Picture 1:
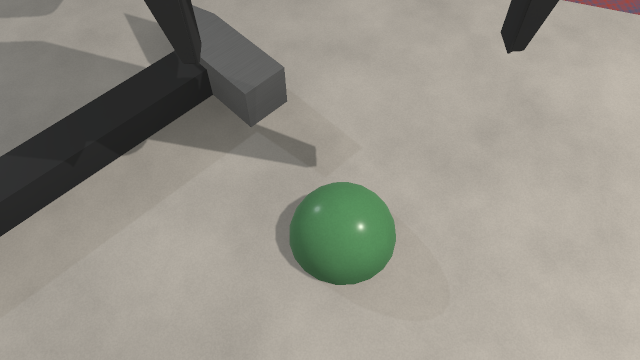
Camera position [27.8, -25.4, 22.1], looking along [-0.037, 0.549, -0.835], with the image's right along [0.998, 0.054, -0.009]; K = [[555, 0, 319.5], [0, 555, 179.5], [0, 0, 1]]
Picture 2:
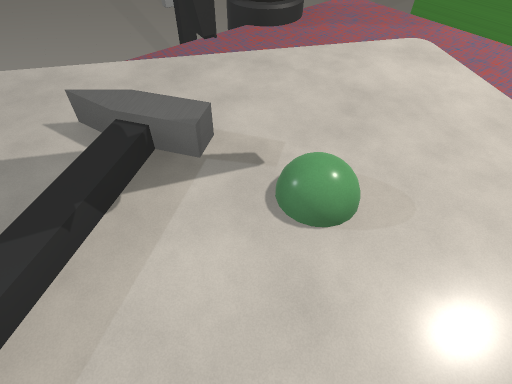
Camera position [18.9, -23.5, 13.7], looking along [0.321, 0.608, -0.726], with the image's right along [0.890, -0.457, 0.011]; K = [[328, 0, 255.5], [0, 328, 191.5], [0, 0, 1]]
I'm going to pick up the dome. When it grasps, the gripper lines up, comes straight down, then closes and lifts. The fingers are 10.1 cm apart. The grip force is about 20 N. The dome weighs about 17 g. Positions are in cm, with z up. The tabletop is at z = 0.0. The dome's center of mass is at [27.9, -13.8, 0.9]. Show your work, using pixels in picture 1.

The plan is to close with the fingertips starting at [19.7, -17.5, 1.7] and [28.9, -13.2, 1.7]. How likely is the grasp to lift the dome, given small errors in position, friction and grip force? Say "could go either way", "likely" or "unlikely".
Open fingertips: [131, 291] and [365, 205]
Their height above the table: 1.7 cm
Way in: a finger hits the dome at [366, 200].
Answer: unlikely
